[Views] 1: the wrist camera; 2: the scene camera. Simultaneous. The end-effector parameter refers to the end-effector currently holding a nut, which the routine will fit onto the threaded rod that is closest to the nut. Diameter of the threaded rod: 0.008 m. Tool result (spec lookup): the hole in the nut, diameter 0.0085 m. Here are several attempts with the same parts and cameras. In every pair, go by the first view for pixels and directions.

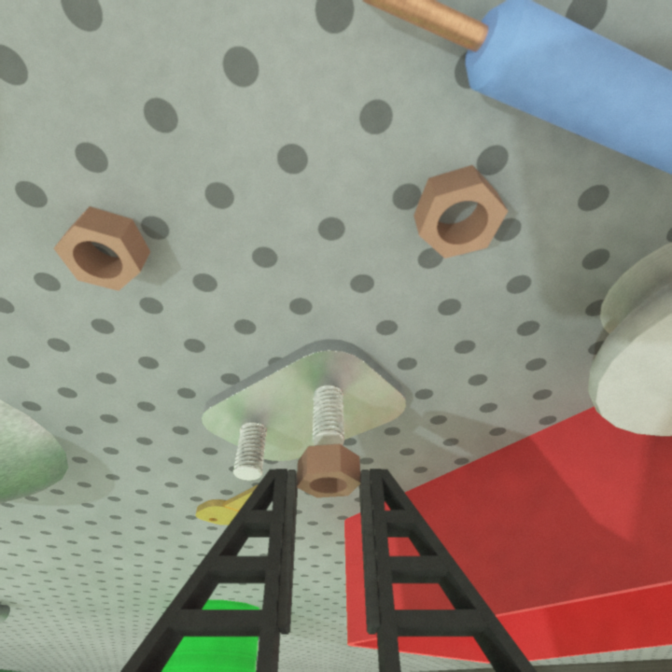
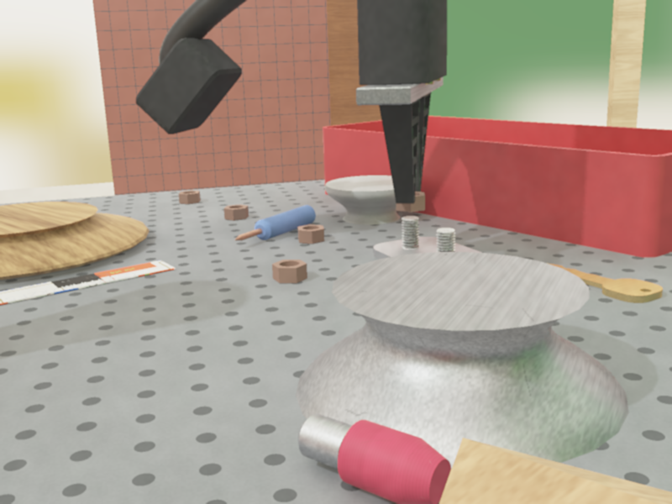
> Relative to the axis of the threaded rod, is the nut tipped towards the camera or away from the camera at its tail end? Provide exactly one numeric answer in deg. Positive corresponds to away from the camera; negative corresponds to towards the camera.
0
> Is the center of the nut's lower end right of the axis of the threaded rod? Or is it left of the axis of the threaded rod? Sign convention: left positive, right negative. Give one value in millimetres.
0.0
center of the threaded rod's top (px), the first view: (328, 441)
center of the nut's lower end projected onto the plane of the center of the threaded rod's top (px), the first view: (328, 441)
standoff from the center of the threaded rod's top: 4.2 mm

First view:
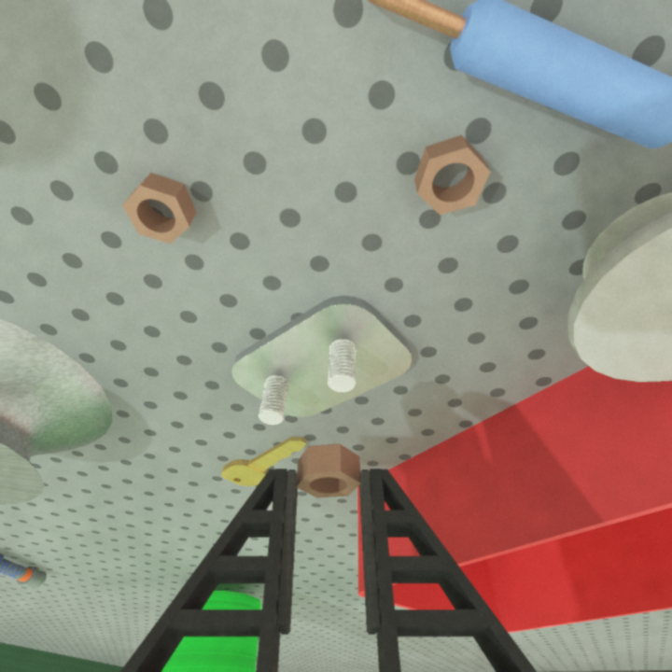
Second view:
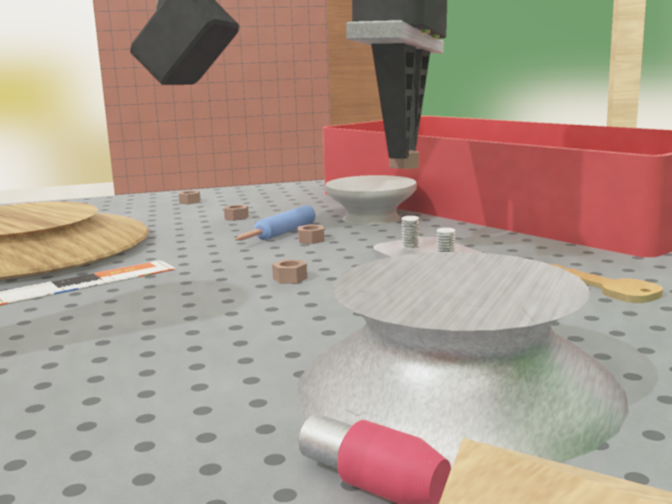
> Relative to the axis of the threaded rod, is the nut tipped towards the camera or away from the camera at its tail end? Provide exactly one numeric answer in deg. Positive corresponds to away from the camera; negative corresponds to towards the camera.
+1
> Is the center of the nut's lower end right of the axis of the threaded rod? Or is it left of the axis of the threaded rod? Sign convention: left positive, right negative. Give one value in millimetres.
+2.7
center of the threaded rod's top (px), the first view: (341, 384)
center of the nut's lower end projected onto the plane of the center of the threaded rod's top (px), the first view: (332, 378)
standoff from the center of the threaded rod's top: 23.6 mm

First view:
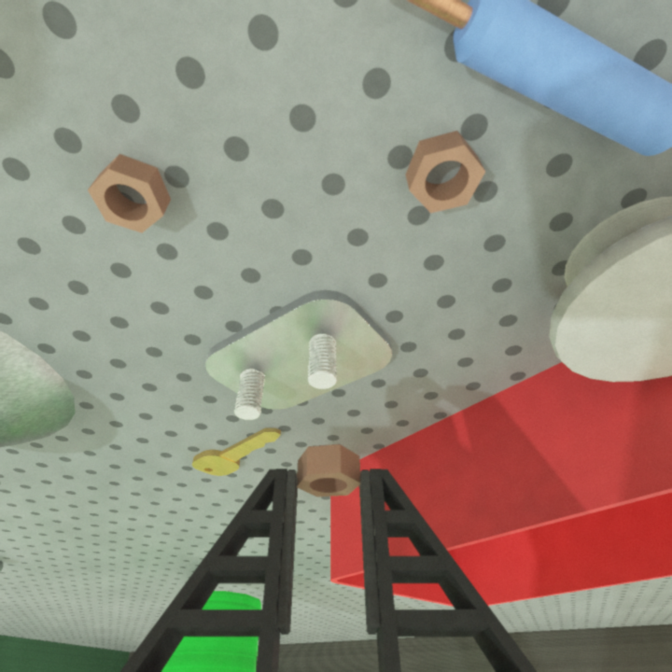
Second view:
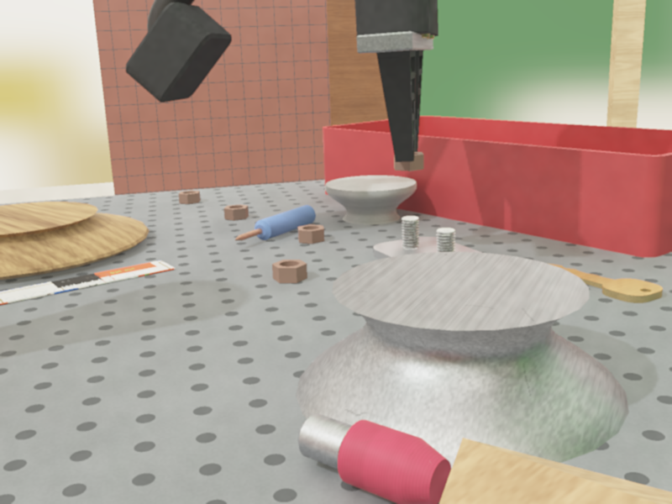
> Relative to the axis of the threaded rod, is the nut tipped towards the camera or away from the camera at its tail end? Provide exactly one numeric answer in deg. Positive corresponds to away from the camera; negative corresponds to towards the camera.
0
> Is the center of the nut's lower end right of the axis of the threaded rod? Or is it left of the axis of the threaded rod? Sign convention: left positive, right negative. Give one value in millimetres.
-1.7
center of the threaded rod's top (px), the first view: (322, 381)
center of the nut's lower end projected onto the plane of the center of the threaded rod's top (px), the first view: (328, 379)
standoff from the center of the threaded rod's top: 22.3 mm
